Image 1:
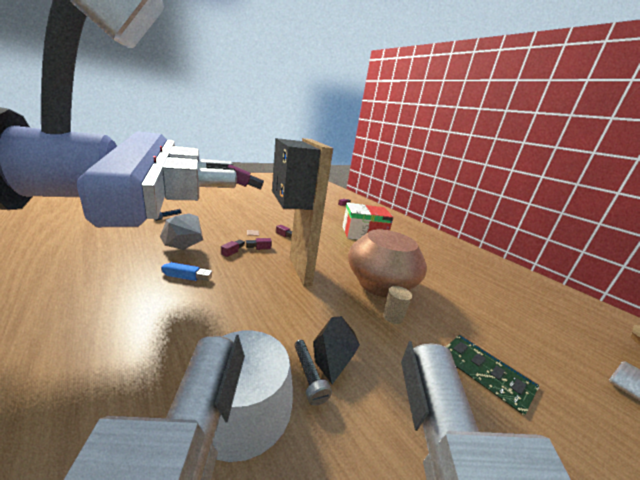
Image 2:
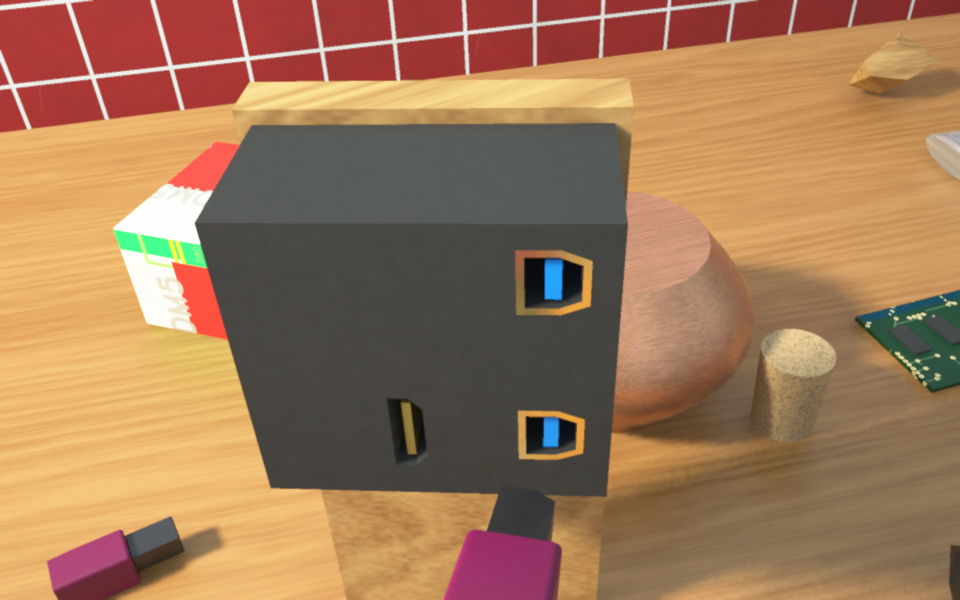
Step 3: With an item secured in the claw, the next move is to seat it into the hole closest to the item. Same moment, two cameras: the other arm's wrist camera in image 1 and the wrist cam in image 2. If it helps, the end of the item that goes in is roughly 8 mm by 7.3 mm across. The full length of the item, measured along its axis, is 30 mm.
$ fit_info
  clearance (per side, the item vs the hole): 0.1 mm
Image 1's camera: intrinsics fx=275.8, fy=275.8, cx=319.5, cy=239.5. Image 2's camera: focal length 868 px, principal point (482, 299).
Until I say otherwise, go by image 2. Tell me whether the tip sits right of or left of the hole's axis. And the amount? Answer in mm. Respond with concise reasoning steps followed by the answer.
Tip at (526, 513), hole at (551, 435)
Gap along the axis ≈ 16.5 mm
Pushed straight in, it lands at (529, 423)
Its miss has a component of 21.9 px left
Scale that way ≈ 6.73 px/mm
Offset = 21.9 / 6.73 = 3.3 mm
=> left, 3.3 mm
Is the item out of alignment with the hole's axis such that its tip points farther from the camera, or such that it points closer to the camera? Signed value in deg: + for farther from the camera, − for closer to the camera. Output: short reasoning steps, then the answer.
If it were straight, the item would be seen about 52° from end-on
It's seen about 35° from end-on
Its tail end leans 52 - 35 = 17° closer to the camera, so its tip points farther from the camera
=> +17
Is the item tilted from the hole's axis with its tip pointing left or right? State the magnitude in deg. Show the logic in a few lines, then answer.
Tip at (526, 513)
10 mm back along its center line: (514, 559)
If it were straight, that would be at (525, 579)
The difference has a component of 10.2 px left
At about 8.1 px/mm, that's 10.2 / 8.1 = 1.3 mm
Its tail end leans asin(1.3 / 10) = 7° that way, so its tip points right
=> right, 7°
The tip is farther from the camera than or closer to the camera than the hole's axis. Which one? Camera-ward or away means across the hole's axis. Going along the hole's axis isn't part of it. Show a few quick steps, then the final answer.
Image 2: tip at (526, 513), hole at (551, 435)
Image 1: tip at (262, 185), hole at (282, 190)
Let g be the gap along the axis, d the offset away from image 2's camera, and s the offset to the right in image 2
s ≈ -3.3 mm
In image 2 it looks 10.3 mm out along the axis: 0.73 g + 0.68 d + 0.01 s = 10.3
In image 1 it looks -3.3 mm across the axis (down is positive): 0.96 d + 0.27 s = -3.3
Solving: g = 16.5 mm, d = -2.5 mm
=> closer
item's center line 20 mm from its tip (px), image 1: (239, 176)
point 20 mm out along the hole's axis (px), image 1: (258, 189)
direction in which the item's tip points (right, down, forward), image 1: [0.88, 0.32, 0.36]
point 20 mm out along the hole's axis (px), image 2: (551, 548)
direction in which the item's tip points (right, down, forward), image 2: [0.19, -0.34, 0.92]
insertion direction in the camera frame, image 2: [0.06, -0.62, 0.78]
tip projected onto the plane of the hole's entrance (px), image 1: (281, 186)
